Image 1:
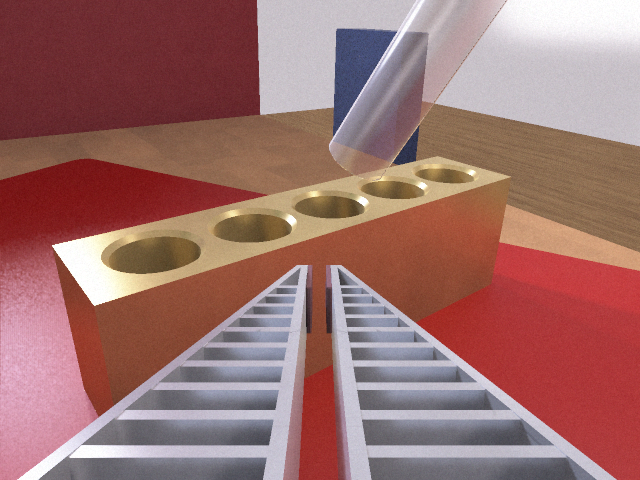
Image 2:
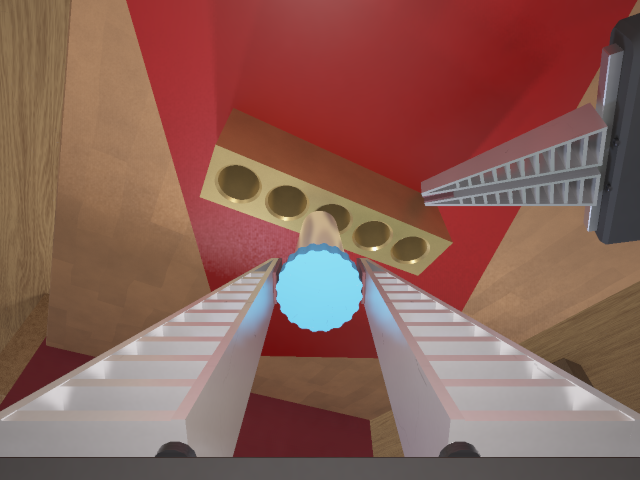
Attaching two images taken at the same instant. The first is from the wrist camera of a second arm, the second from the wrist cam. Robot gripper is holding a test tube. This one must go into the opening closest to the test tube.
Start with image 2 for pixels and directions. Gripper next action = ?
Tilt the test tube's rear end 30 degrees away from the camera, pivoting on its tip. Shift the test tube 10 mm right and 7 mm away from the camera. Then guide it straight in.
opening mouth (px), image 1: (330, 203)
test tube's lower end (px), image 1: (354, 161)
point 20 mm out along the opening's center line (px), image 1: (331, 158)
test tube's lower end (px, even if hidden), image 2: (319, 228)
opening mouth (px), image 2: (331, 220)
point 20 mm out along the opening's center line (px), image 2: (332, 237)
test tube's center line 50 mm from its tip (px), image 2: (319, 243)
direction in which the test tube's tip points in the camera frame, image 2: [0.00, -0.22, 0.97]
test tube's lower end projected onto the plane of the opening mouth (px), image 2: (319, 214)
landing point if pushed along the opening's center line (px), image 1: (352, 199)
